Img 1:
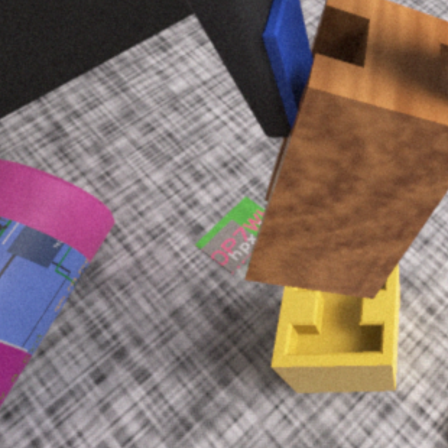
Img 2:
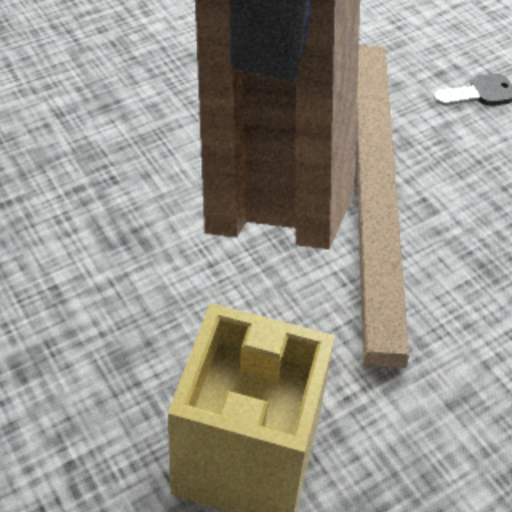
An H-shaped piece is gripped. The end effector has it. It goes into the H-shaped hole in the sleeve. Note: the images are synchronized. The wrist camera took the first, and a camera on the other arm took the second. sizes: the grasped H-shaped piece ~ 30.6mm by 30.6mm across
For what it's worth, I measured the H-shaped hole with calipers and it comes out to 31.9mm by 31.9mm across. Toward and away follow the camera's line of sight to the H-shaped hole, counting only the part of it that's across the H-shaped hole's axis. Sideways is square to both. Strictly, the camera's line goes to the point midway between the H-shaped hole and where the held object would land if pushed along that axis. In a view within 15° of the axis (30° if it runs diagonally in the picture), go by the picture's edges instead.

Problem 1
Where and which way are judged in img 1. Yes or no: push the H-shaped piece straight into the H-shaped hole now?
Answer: No. Tilt the H-shaped piece's top 22 degrees left, pivoting on its lower end. Shift the H-shaped piece 1.5 mm left and 3.8 mm away from the camera. Then guide it straight in.
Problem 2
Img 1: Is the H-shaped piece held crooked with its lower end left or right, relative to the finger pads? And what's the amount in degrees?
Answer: left, 20 degrees
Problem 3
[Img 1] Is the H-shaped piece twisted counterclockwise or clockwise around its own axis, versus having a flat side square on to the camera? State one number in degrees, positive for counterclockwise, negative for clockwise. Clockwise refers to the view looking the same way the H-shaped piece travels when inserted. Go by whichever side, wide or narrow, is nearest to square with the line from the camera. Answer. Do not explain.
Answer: +14
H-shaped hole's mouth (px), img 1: (338, 306)
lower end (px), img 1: (320, 235)
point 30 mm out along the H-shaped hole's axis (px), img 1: (329, 278)
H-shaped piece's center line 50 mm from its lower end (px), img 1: (380, 105)
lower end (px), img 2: (282, 213)
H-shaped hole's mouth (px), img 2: (254, 372)
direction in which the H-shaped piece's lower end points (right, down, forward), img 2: [0.02, 0.91, 0.41]
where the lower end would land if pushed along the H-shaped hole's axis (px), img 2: (266, 367)
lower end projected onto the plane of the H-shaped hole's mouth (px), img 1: (346, 314)
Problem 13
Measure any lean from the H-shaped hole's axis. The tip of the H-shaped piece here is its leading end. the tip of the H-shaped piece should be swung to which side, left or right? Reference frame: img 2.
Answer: left
